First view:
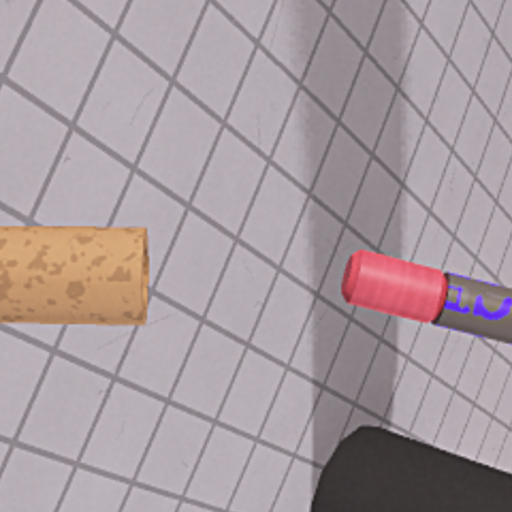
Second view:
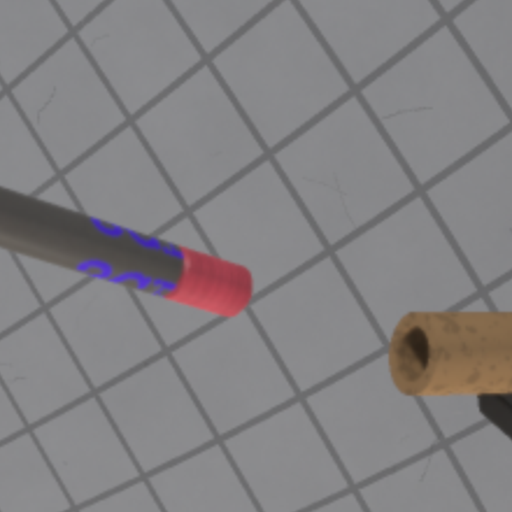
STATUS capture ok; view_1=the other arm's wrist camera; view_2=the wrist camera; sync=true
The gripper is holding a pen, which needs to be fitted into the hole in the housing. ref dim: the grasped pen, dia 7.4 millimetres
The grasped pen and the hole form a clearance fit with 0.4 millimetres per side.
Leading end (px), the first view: [346, 274]
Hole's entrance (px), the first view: [145, 276]
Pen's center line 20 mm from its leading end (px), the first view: [485, 310]
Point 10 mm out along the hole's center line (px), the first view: [226, 276]
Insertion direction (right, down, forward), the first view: [-1.00, 0.00, 0.08]
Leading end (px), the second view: [240, 293]
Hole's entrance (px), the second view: [412, 353]
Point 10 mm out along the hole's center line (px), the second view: [357, 353]
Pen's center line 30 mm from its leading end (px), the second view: [65, 238]
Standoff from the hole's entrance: 26 mm
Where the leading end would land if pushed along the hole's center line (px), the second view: [389, 297]
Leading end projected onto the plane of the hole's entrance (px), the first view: [151, 273]

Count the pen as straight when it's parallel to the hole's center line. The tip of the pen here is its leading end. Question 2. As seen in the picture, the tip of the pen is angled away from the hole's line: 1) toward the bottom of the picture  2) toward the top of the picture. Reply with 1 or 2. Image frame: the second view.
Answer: 1

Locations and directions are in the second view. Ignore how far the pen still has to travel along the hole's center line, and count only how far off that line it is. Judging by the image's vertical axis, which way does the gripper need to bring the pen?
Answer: Down

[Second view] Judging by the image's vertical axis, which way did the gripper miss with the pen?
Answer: Up

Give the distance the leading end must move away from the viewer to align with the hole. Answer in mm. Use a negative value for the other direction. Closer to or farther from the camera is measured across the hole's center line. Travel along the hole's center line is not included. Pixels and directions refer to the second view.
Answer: -7

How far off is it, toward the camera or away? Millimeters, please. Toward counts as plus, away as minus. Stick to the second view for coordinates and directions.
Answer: -7 mm

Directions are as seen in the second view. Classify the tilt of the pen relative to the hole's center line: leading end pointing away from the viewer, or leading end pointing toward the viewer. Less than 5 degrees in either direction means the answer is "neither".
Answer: Away

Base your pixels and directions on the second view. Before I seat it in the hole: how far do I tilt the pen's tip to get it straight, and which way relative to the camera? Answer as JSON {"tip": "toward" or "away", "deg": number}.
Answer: {"tip": "toward", "deg": 9}
